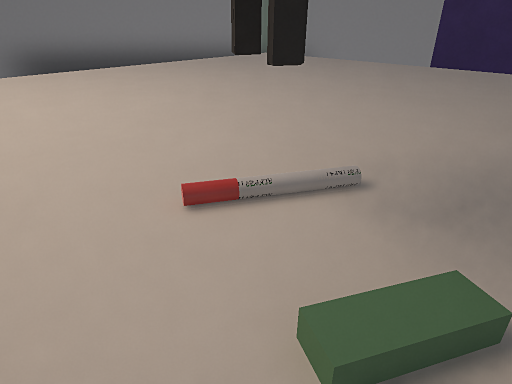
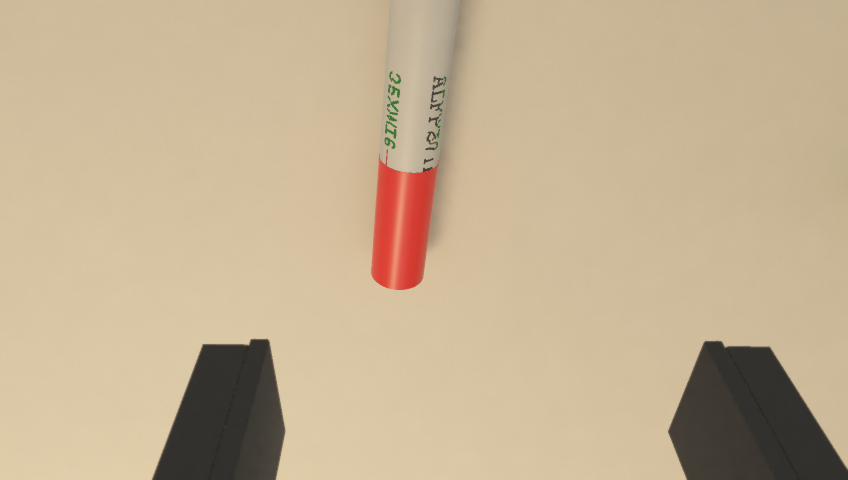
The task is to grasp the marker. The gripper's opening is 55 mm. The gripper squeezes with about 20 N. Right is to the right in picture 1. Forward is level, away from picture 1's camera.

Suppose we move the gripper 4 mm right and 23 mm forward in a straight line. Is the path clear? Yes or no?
Yes
